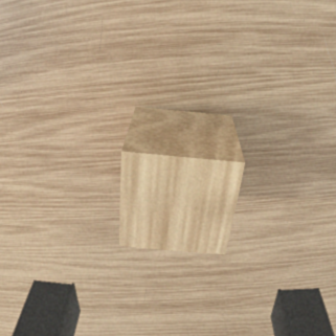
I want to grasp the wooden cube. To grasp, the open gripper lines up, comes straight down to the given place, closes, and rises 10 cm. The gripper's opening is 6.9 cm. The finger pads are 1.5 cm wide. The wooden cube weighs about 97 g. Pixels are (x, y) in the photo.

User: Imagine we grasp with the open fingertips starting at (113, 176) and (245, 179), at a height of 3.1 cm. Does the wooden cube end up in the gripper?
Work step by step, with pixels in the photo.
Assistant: Way in: clear.
The fingers overlap it by 2.4 cm from their tips.
Width at the pads: 5.5 cm
Once gripped, the pads press on it about 5° from head-on.
Weight: about 97 g
Center of mass: (178, 177), 0.2 cm horizontally from the middle of where it's gripped
The pads can hold that.
Answer: Yes
